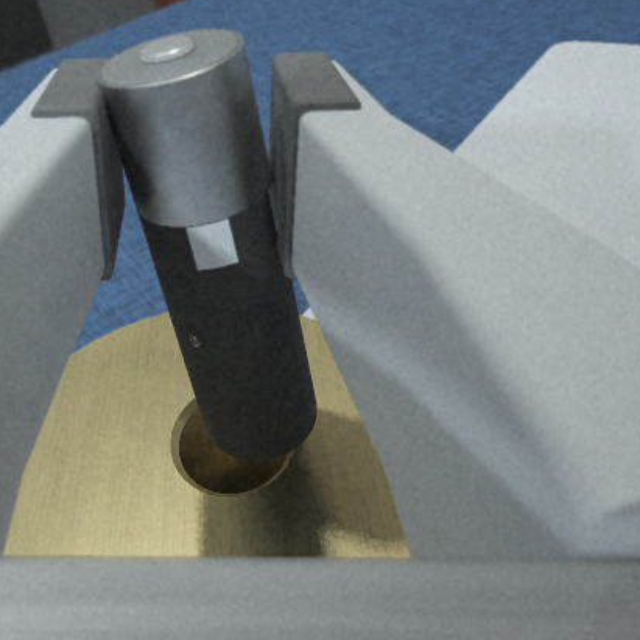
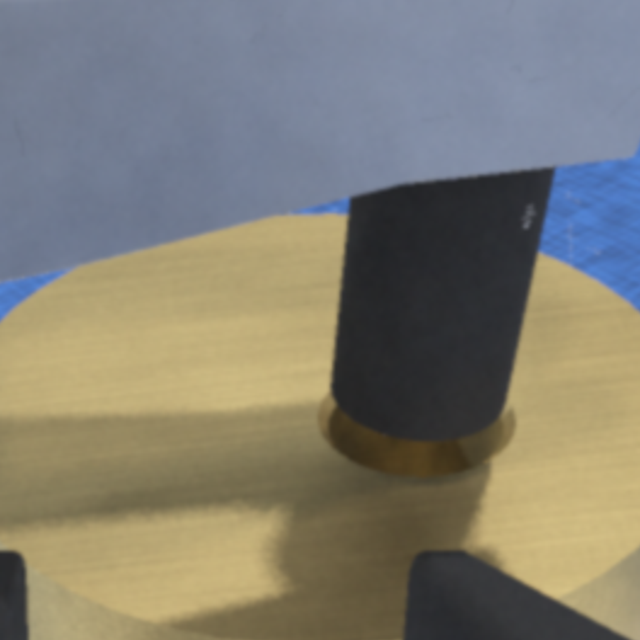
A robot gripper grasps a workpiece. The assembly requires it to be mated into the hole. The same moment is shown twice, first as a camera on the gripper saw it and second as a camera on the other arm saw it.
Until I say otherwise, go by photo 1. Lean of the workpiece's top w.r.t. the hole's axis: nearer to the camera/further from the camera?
further

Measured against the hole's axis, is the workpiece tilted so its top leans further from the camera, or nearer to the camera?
further

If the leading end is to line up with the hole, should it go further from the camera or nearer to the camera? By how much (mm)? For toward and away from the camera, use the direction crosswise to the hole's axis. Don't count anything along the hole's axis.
further, 3.5 mm

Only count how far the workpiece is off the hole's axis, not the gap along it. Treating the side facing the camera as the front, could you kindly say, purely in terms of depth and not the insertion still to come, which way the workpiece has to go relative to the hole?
Toward the back
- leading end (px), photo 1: (259, 412)
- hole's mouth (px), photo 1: (232, 435)
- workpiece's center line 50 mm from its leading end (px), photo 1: (200, 179)
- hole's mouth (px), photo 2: (415, 417)
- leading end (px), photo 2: (417, 392)
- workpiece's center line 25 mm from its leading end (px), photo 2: (447, 197)
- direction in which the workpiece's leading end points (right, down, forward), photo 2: [0.01, 0.73, 0.69]
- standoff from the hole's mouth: 8.6 mm
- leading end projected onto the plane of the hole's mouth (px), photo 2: (412, 450)
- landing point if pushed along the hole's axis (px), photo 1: (267, 441)
